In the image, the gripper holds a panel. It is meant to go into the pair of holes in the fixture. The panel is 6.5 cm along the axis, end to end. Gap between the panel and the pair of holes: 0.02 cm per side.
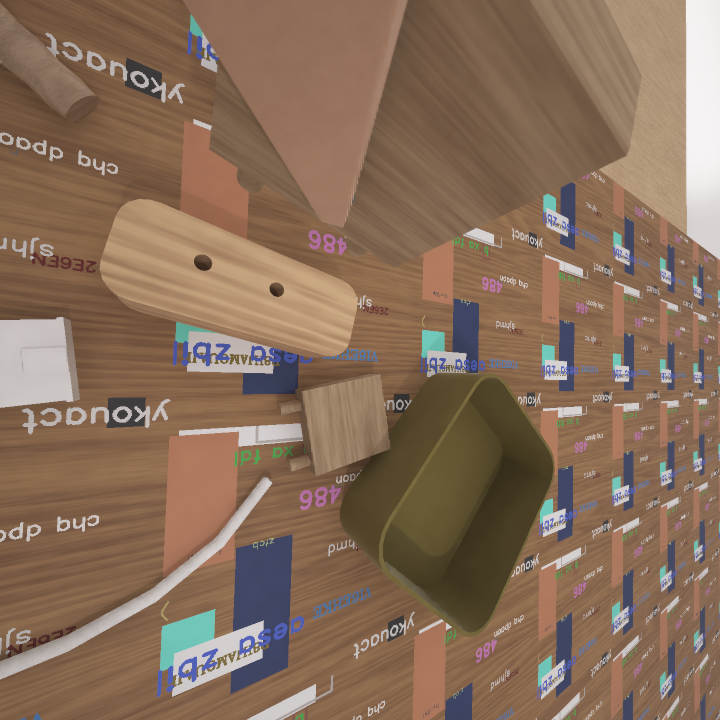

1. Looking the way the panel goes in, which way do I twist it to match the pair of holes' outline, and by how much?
Counterclockwise, 6°
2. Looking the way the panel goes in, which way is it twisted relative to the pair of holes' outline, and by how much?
Clockwise, 6°
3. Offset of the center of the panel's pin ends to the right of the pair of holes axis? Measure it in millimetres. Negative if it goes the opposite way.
7.5
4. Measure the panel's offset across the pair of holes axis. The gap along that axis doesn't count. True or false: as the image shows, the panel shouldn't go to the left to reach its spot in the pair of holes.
False
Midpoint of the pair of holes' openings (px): (242, 276)
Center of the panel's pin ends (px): (307, 216)
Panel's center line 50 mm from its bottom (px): (429, 63)
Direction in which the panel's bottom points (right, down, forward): [-0.50, 0.01, 0.87]
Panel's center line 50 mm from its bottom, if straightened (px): (429, 63)
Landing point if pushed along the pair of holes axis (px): (259, 277)
